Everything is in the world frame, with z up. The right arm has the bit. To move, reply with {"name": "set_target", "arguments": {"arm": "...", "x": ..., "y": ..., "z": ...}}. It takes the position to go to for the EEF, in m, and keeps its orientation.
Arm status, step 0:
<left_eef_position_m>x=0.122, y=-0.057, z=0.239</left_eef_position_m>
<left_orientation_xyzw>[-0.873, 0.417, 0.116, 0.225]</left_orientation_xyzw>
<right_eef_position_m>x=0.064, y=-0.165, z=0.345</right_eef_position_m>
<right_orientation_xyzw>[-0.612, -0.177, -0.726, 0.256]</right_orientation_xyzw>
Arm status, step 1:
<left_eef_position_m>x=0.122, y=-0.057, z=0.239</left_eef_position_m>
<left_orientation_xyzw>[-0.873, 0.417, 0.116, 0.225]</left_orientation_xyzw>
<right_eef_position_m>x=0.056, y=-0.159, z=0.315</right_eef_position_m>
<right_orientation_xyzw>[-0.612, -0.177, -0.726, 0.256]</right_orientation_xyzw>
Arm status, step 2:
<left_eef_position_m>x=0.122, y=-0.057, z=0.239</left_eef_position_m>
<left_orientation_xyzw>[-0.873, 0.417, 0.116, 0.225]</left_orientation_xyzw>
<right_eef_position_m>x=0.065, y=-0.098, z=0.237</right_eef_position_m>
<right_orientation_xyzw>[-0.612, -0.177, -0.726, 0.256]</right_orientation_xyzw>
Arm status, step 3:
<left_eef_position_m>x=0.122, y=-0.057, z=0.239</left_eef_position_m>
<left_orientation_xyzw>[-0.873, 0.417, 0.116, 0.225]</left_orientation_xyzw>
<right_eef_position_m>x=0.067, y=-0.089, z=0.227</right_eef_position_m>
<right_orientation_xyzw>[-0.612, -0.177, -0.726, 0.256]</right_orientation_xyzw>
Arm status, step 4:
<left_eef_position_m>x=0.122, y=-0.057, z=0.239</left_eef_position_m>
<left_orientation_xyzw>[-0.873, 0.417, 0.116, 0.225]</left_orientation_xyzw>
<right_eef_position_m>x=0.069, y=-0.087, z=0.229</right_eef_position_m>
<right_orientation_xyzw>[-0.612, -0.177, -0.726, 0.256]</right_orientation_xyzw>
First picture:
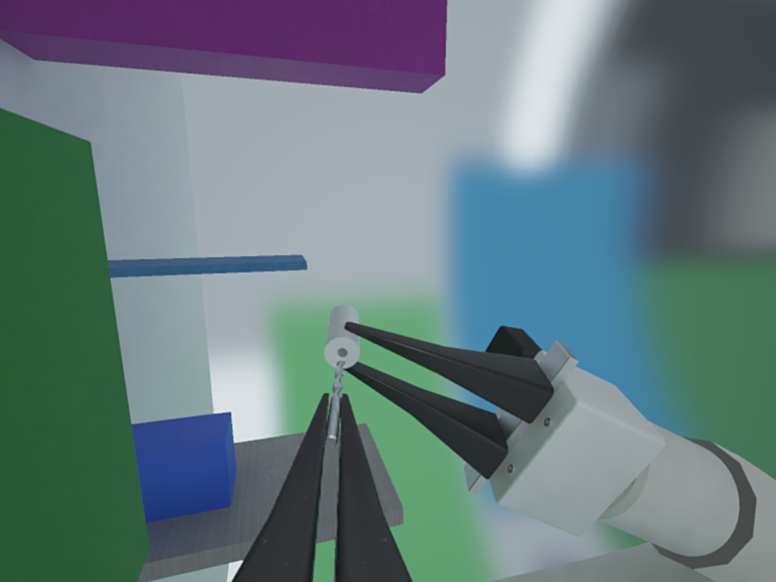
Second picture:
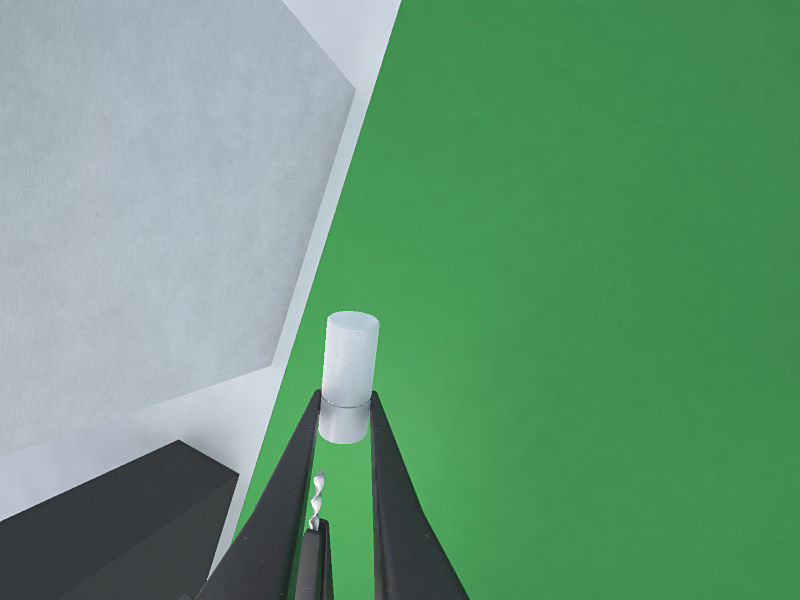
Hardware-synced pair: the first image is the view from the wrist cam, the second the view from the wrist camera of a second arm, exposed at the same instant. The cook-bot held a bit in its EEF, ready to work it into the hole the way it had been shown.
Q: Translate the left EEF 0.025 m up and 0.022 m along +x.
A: {"name": "set_target", "arguments": {"arm": "left", "x": 0.144, "y": -0.057, "z": 0.264}}
